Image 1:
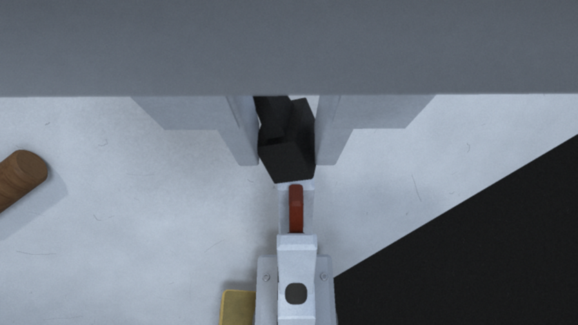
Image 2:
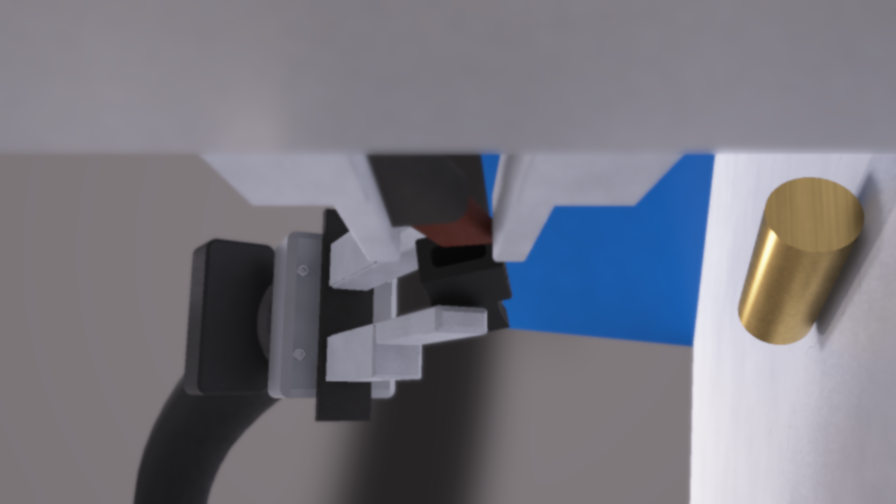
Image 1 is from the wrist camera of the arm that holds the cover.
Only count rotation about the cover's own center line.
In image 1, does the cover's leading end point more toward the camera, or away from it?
away
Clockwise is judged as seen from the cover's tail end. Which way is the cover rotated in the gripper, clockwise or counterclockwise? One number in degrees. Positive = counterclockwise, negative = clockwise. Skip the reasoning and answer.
-12
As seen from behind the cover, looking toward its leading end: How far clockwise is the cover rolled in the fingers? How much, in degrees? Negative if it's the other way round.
12
